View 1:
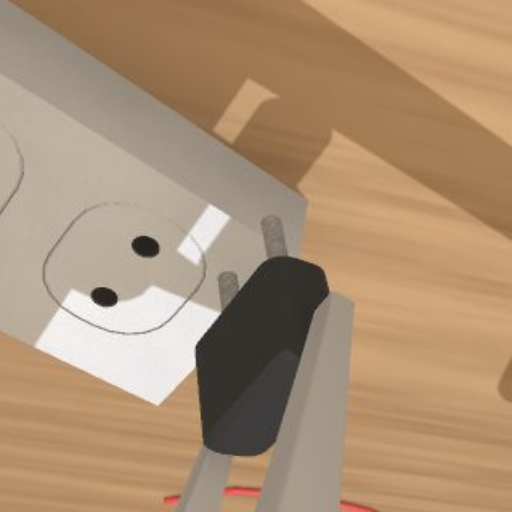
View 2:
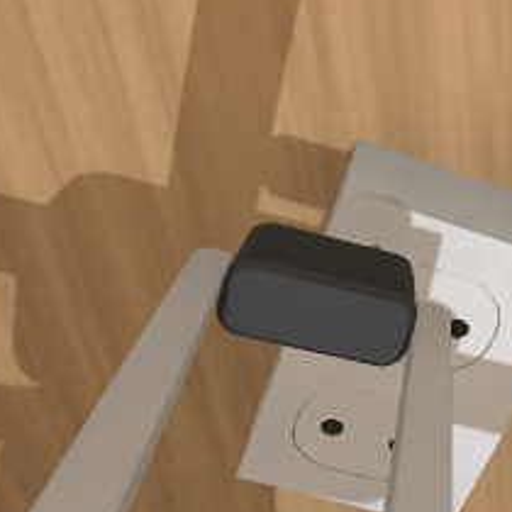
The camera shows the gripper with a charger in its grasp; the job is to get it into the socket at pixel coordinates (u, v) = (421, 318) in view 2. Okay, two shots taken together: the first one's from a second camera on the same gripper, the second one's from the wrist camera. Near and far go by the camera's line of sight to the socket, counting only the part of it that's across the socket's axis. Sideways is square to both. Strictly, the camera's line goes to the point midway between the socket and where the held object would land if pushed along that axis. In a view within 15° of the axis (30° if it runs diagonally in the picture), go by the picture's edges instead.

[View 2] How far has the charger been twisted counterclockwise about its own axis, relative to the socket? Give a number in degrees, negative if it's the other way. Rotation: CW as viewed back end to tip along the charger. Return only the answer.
3.9
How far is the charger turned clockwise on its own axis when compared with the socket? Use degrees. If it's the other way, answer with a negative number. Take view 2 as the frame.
-3.9
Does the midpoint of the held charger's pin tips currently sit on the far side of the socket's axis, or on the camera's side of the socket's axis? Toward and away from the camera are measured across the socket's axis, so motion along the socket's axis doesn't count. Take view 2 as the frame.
Camera's side
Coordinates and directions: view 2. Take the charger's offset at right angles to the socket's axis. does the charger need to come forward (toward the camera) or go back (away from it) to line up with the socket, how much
back, 21 mm
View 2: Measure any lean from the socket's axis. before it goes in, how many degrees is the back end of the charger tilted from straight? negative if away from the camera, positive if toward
+16.9°
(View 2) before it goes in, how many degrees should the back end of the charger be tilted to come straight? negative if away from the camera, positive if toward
-16.9°
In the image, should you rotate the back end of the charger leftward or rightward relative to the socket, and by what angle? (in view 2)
Leftward, 2.7°
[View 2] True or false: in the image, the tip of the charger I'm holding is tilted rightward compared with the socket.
False
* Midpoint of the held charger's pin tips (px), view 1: (248, 249)
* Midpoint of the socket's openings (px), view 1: (124, 272)
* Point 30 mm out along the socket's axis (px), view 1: (84, 363)
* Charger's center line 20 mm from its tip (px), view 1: (259, 317)
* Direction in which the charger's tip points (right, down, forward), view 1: [-0.29, -0.71, 0.64]
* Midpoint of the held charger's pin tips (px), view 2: (333, 243)
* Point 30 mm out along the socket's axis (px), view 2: (412, 407)
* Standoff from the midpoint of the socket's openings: 4 mm
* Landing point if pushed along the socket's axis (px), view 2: (336, 232)
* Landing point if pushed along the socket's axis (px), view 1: (251, 237)
